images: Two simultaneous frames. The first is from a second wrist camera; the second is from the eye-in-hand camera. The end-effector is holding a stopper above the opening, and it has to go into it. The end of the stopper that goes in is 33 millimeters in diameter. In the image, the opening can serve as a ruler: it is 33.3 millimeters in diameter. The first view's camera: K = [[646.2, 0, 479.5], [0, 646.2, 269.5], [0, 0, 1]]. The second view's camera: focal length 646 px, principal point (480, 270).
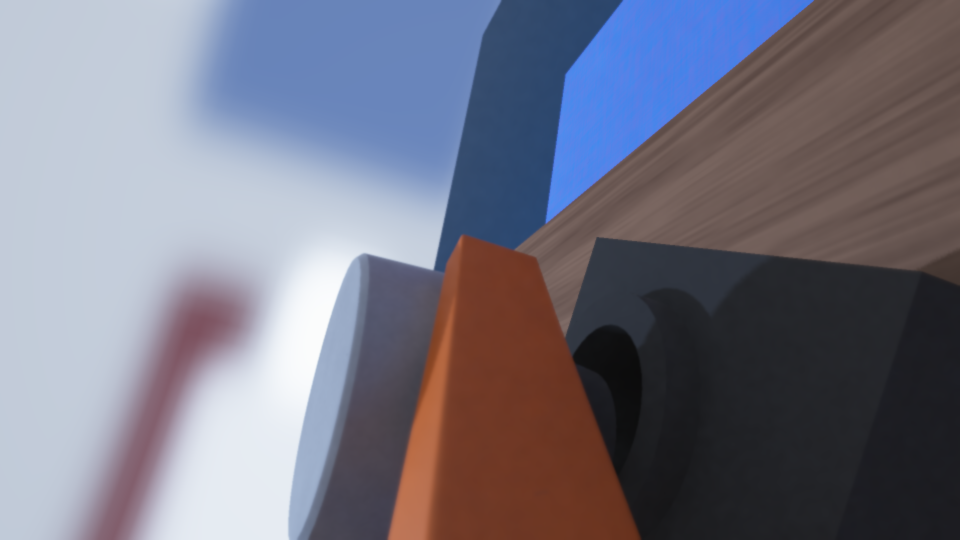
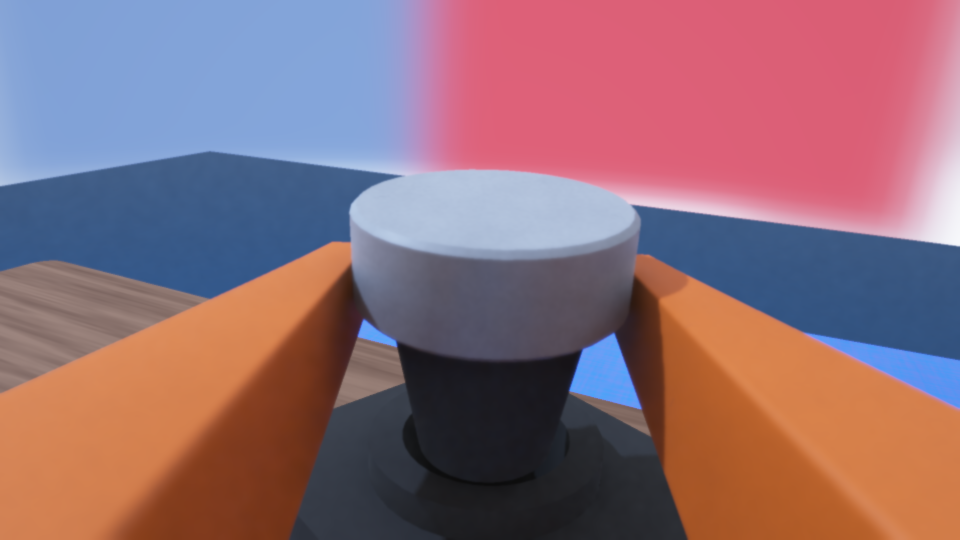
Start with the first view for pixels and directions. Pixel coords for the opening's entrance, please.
(591, 410)

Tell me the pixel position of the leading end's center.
(578, 439)

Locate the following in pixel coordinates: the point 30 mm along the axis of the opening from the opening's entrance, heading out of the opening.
(440, 371)

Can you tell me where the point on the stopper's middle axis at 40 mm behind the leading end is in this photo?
(359, 399)

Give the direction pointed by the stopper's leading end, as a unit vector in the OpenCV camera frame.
[0.93, 0.24, 0.29]

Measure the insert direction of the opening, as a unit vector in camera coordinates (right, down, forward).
[0.92, 0.28, 0.26]

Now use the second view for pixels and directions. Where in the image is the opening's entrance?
(486, 432)

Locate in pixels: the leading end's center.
(484, 437)

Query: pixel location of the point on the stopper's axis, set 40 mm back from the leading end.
(493, 236)

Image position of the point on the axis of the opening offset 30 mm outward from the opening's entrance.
(493, 292)

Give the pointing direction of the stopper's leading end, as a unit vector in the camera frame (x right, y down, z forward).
[-0.03, 0.93, 0.38]

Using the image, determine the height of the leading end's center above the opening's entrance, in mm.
3.2 mm

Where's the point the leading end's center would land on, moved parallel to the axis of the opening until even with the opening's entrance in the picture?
(484, 452)

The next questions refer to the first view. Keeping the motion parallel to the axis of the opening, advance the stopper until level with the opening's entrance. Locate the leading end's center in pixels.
(594, 443)

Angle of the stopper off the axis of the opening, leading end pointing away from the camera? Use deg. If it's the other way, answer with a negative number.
1

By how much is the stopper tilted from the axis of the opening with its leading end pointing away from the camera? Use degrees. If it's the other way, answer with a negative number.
1

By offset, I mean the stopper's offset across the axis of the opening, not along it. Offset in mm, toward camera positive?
3.6 mm

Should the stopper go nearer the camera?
No

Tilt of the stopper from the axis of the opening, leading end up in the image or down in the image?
up

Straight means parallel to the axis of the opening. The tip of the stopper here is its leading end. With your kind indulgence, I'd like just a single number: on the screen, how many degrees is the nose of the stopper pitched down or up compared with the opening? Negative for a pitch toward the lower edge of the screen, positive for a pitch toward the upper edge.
+3°

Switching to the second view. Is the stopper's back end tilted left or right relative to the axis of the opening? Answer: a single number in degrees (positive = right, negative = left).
0

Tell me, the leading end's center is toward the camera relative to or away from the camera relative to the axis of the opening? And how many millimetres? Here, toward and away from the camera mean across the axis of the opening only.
toward, 6.7 mm

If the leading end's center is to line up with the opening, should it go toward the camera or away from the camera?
away
